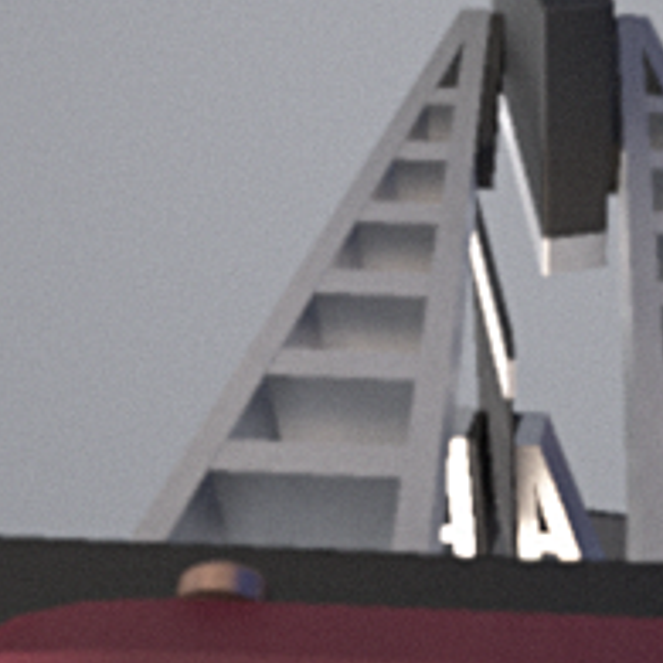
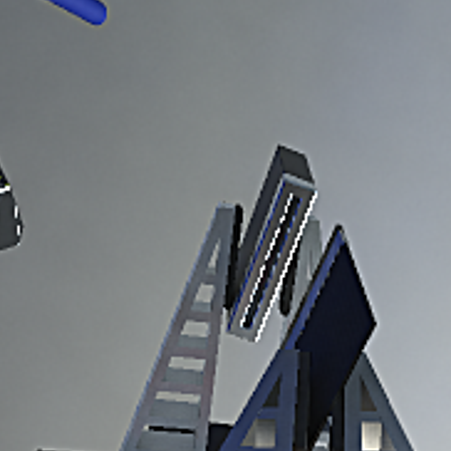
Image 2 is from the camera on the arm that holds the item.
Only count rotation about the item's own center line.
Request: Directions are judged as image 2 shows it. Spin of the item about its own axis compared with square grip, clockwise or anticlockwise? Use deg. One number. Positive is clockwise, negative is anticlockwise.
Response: 22

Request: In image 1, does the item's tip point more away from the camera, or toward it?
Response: Toward
